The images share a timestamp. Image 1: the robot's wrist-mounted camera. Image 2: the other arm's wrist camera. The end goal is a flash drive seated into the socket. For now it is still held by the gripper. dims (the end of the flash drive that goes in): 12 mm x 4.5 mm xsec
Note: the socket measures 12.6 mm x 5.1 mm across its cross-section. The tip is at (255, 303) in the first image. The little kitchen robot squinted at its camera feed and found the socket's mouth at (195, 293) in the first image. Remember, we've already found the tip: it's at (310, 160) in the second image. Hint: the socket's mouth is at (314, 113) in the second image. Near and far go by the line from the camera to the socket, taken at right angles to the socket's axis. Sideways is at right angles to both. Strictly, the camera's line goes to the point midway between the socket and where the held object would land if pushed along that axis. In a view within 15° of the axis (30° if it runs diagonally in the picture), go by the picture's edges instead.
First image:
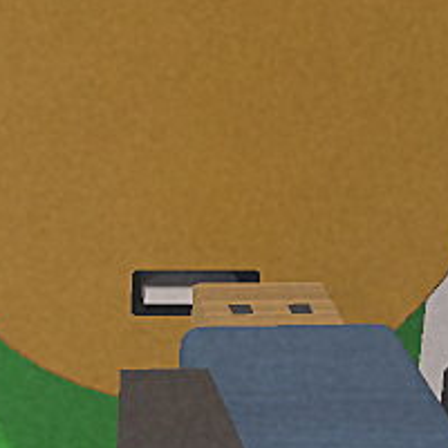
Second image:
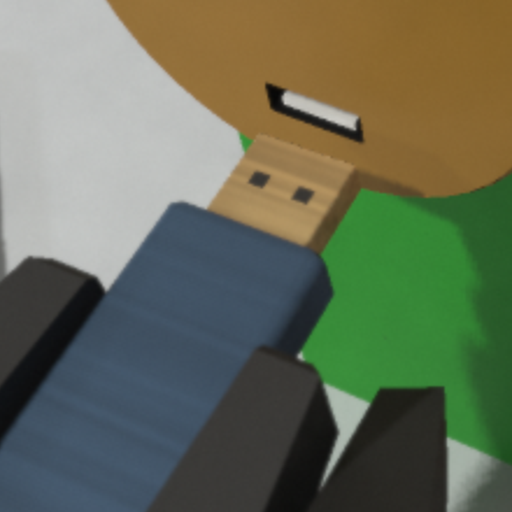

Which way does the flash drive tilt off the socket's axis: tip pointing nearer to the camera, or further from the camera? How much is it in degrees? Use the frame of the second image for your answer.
Nearer, 1°
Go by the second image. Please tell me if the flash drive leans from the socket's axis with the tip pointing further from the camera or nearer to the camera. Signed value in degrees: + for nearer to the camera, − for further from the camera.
1
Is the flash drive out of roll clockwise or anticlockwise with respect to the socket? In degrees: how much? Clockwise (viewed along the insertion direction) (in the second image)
Anticlockwise, 1°
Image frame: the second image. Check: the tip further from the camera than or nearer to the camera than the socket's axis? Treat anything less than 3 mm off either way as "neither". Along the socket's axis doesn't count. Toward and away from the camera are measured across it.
Nearer
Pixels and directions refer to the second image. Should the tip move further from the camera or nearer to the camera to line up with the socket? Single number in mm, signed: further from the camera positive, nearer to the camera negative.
4
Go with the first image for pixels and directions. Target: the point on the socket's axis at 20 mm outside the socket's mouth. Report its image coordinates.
(231, 390)
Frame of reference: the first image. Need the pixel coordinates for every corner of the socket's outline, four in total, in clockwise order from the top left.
(132, 269), (260, 270), (257, 316), (130, 315)
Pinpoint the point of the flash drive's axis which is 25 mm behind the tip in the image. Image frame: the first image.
(322, 445)
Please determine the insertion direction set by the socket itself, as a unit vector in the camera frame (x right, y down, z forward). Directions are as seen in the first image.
[0.04, -0.33, 0.94]
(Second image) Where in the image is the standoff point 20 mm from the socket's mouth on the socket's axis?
(220, 245)
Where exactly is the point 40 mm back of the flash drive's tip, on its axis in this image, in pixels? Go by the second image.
(98, 484)
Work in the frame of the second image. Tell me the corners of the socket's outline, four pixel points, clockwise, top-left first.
(263, 81), (360, 116), (364, 144), (270, 110)
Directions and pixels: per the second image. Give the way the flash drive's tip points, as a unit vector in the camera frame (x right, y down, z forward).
[0.41, -0.76, 0.50]
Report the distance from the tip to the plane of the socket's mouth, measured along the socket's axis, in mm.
8 mm
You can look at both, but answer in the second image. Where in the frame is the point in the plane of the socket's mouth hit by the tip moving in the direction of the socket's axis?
(345, 110)
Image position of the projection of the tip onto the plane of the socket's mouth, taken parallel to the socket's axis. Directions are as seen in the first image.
(240, 269)
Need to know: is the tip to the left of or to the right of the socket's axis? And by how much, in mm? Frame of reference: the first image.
Right, 5 mm
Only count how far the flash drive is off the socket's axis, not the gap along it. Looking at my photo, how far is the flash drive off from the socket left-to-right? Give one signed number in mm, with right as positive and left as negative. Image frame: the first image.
+5 mm
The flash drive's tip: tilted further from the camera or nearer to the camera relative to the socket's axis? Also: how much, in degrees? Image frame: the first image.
Nearer, 1°
